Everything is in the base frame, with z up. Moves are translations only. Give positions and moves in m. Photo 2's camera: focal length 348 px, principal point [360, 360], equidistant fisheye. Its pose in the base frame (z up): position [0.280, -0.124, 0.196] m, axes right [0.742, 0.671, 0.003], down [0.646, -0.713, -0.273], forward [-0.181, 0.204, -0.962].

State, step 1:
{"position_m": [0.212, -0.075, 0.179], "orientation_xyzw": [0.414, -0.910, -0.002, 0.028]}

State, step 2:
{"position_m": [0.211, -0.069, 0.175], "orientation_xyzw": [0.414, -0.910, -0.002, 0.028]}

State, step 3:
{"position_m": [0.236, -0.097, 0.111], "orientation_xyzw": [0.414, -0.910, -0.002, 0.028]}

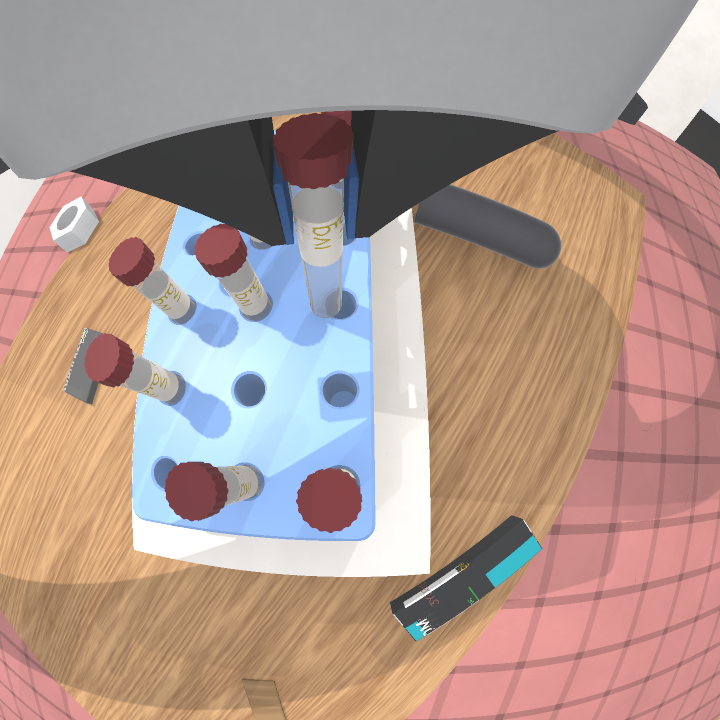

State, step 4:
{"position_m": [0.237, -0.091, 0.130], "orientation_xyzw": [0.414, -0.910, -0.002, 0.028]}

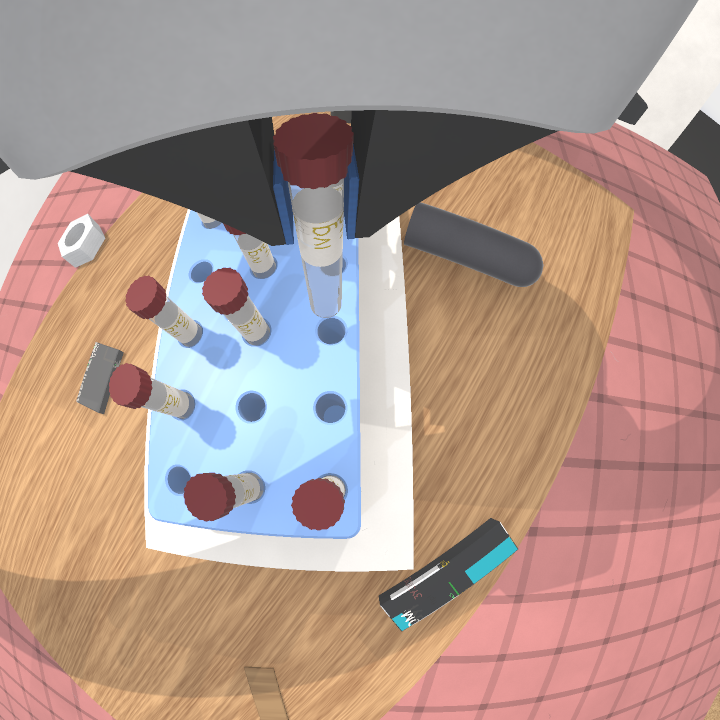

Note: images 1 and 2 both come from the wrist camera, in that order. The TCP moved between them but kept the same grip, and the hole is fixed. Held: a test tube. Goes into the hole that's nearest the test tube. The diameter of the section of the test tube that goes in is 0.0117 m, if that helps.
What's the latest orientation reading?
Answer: [0.414, -0.910, -0.002, 0.028]
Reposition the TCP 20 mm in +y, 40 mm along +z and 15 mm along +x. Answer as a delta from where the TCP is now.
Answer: [0.015, 0.020, 0.040]
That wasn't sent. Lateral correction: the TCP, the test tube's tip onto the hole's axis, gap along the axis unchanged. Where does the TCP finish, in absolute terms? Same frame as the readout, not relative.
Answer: [0.239, -0.092, 0.130]
